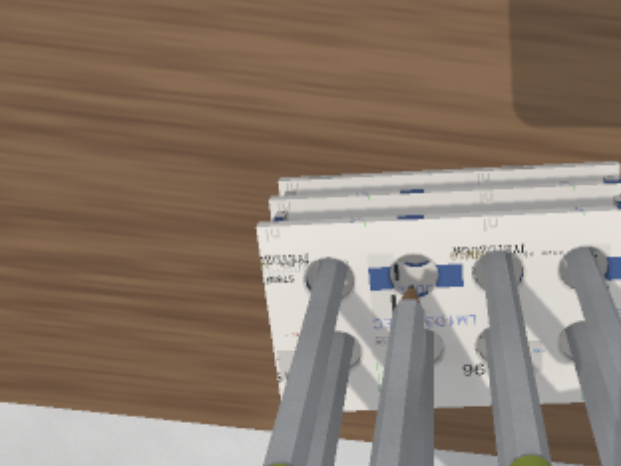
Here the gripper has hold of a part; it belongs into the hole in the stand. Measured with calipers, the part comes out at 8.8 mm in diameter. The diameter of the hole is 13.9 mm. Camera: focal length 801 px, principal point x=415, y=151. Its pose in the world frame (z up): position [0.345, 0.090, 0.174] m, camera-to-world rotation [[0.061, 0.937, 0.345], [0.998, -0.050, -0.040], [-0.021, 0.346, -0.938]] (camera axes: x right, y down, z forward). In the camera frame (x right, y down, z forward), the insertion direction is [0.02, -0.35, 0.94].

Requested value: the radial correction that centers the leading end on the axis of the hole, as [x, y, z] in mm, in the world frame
[-2.5, 0.7, 0.0]
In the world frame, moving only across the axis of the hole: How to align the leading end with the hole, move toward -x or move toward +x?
-x
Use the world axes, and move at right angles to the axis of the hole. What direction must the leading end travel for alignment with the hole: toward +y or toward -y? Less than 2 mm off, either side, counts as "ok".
ok
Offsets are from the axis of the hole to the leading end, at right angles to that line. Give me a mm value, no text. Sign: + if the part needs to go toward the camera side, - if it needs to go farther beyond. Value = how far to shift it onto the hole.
3
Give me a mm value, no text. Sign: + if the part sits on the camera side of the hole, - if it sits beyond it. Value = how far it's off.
-3
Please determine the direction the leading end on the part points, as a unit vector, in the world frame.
[-0.05, 0.04, -1.00]
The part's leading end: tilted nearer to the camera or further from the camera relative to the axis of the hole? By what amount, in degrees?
Nearer, 3°
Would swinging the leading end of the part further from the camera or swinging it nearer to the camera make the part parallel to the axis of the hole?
Further
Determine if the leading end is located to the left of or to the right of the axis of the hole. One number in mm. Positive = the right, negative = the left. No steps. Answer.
0
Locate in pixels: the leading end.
x=412, y=285
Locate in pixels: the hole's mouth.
x=413, y=277
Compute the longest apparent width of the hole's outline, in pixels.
49 px
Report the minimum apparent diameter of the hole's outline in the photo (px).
43 px
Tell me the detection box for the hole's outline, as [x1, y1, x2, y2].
[389, 255, 438, 299]
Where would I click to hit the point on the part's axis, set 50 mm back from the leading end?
x=397, y=408
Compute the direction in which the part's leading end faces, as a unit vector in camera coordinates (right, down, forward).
[0.06, -0.40, 0.92]
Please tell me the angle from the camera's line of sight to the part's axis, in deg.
33°
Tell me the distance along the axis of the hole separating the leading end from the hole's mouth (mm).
0 mm
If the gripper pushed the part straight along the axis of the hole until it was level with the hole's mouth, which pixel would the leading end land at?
x=412, y=285
